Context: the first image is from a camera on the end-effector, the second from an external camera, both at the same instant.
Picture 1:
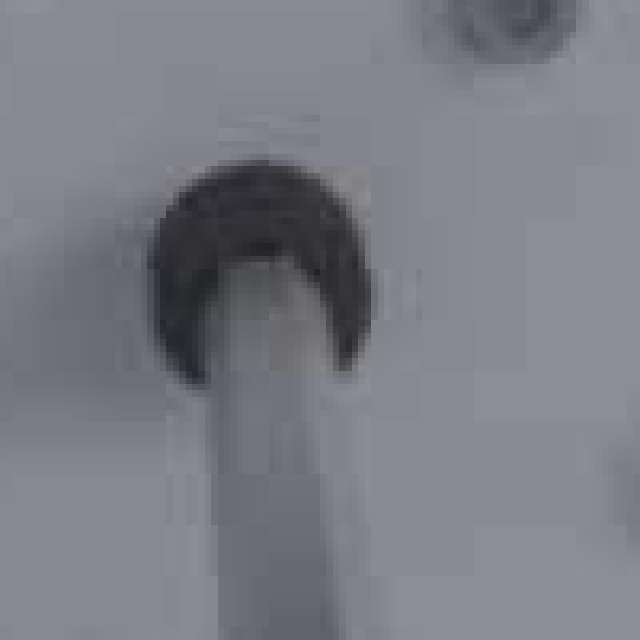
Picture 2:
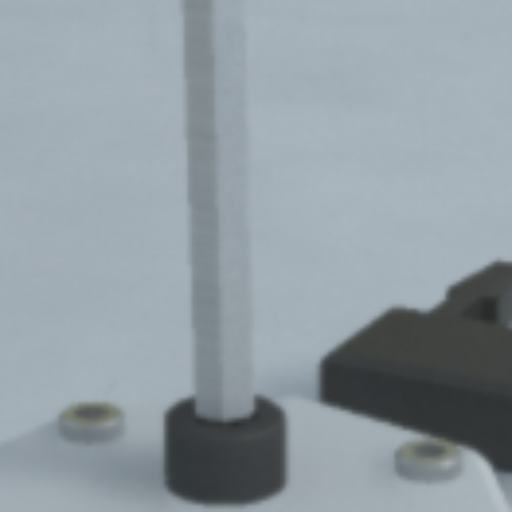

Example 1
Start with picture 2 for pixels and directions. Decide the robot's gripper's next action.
Roll the held item 15 degrees counterclockwise, as seen from its tail end. Then push it straight in.
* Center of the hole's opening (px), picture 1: (261, 304)
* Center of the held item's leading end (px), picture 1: (262, 306)
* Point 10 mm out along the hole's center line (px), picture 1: (269, 368)
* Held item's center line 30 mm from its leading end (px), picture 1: (289, 536)
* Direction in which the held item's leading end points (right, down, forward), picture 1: [0.03, -0.30, 0.95]
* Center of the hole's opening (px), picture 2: (224, 413)
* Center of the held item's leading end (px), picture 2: (224, 411)
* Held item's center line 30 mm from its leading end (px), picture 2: (216, 79)
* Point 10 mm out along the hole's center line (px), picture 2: (222, 307)
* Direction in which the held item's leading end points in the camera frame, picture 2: [-0.01, 0.89, 0.45]
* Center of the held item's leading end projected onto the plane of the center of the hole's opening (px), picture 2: (224, 413)
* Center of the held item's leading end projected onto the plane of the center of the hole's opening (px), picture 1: (262, 305)
